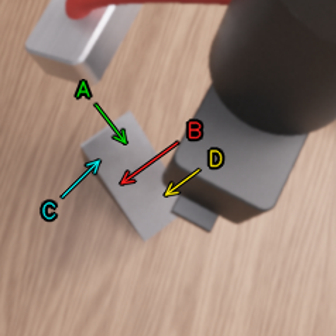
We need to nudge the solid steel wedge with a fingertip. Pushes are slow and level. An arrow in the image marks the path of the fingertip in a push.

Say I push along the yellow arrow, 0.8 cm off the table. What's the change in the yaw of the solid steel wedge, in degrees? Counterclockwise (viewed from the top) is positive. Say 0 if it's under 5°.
-21
